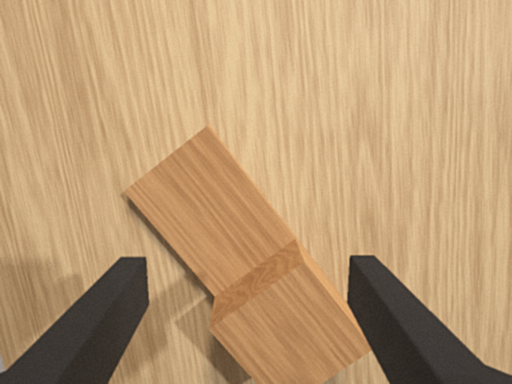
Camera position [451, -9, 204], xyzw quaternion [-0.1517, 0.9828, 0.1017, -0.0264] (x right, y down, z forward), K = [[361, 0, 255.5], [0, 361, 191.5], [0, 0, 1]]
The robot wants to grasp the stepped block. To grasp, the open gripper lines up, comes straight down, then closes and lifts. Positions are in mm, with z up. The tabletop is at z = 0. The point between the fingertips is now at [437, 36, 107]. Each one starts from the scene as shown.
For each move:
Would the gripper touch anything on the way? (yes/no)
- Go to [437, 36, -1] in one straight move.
yes
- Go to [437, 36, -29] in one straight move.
yes
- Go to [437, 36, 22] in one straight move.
no
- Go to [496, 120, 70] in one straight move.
no
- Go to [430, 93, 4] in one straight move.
yes
